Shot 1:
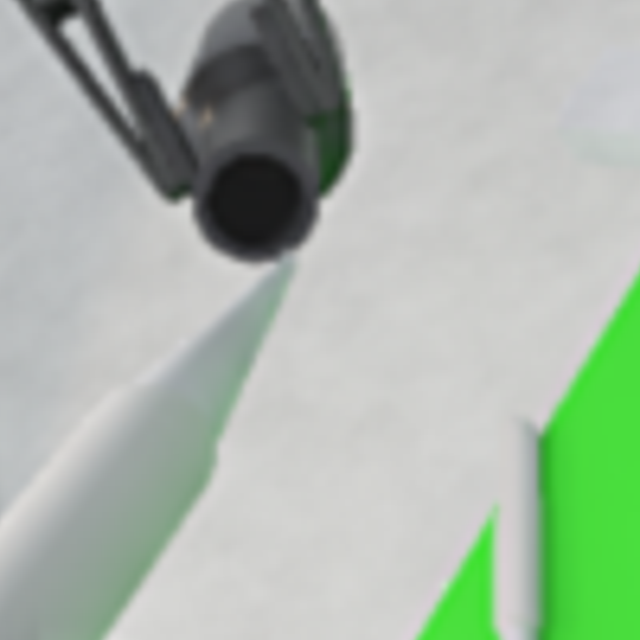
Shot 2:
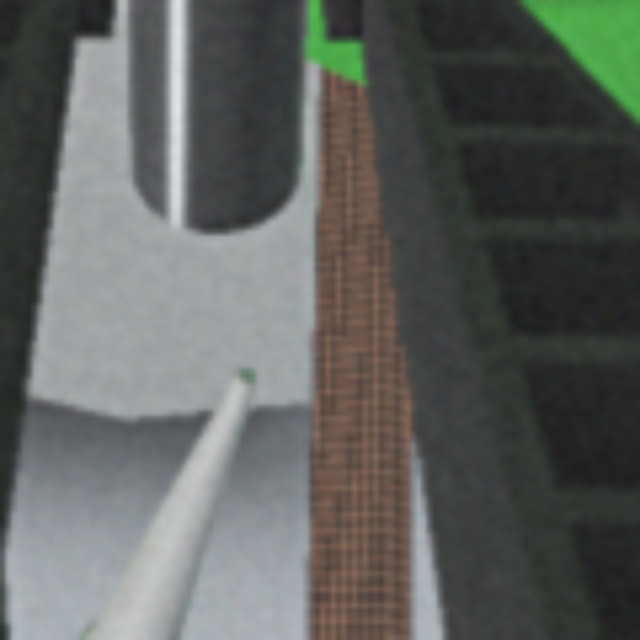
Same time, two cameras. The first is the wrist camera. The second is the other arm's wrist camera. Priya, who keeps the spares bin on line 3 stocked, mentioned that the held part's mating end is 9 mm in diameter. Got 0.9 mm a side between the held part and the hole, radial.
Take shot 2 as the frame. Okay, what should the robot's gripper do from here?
Tilt the held part's rear end 15° right, pivoting on its tip. Move the held part 2.9 mm left and 2.4 mm toward the camera. Then push it straight in.
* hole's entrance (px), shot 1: (255, 201)
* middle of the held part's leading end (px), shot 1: (289, 262)
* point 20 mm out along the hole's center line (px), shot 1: (251, 237)
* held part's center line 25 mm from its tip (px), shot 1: (221, 353)
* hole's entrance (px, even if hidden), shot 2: (216, 163)
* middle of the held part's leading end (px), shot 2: (247, 376)
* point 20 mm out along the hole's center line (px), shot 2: (214, 328)
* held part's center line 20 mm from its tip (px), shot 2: (190, 510)
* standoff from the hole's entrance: 29.3 mm
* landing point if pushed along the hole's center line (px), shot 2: (252, 141)
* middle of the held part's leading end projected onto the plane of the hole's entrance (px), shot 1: (290, 207)
